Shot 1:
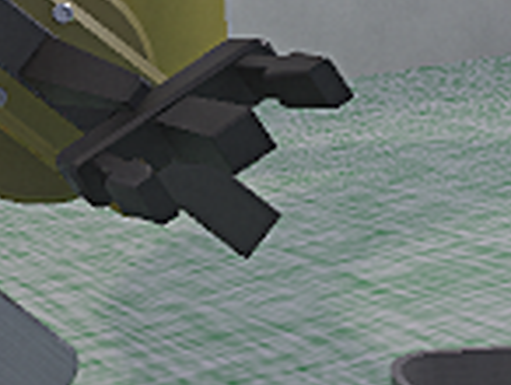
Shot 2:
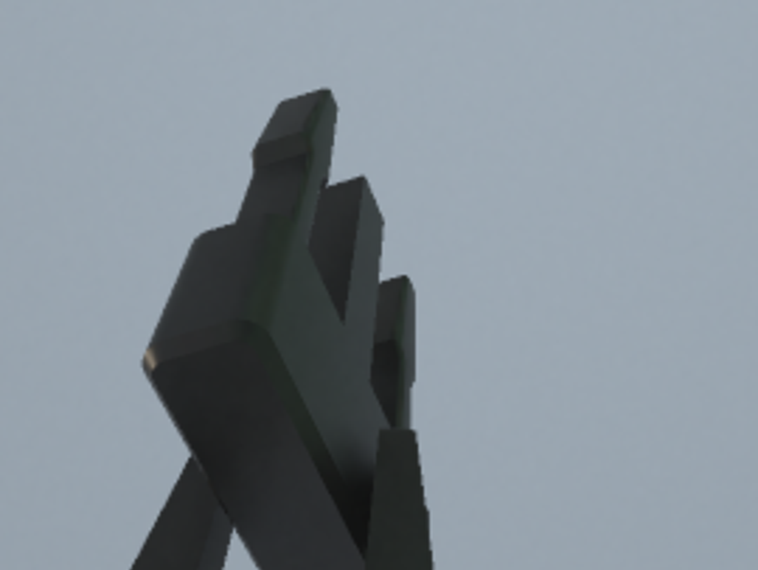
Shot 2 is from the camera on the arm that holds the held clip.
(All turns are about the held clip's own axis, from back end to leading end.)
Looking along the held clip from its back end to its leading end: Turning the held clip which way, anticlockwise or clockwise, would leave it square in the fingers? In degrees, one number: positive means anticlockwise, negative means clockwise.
-18
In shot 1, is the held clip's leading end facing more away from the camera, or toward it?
Toward
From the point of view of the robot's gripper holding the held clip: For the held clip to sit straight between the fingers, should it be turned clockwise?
Yes
